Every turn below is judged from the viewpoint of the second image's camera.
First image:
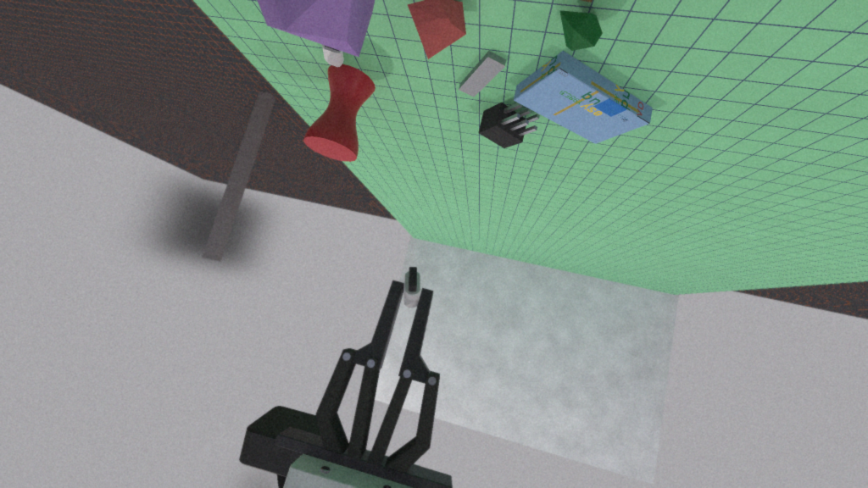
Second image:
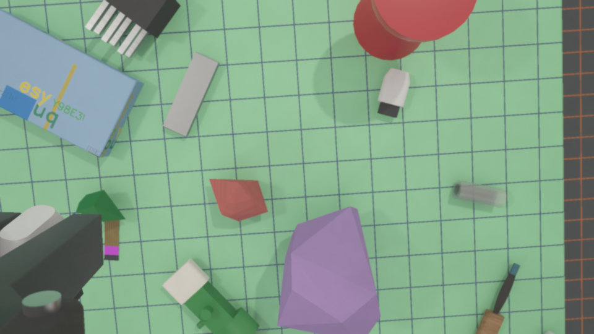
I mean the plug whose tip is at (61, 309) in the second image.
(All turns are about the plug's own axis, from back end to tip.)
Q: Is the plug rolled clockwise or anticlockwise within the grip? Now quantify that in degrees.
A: Clockwise, 16°
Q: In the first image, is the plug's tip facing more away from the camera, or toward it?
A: Toward
